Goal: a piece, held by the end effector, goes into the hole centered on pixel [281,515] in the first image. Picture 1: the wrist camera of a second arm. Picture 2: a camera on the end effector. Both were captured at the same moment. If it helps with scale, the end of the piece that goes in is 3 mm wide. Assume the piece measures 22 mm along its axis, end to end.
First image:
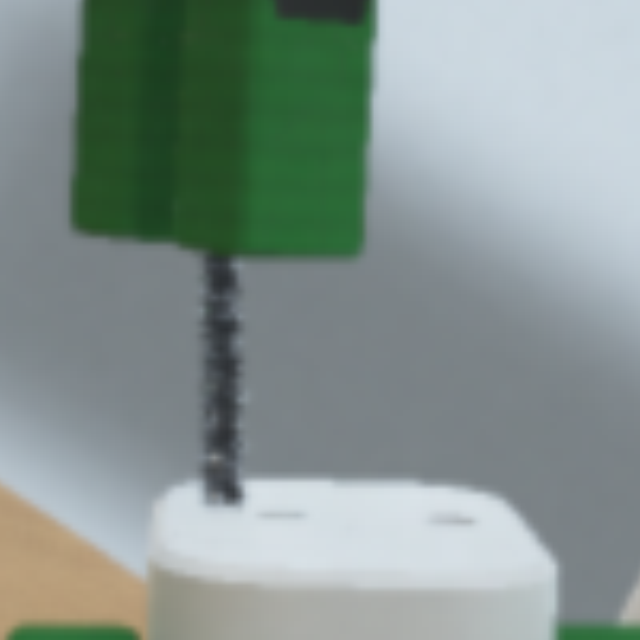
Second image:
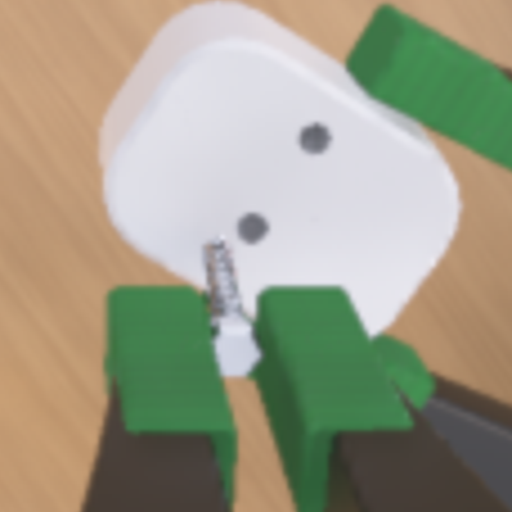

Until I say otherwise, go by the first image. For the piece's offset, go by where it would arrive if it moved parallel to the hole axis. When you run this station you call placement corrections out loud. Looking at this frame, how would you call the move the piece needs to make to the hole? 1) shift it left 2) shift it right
2
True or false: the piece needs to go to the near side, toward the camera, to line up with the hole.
True
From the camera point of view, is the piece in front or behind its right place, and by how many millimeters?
Behind, 1.7 mm
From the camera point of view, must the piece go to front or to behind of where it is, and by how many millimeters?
To front, 1.7 mm
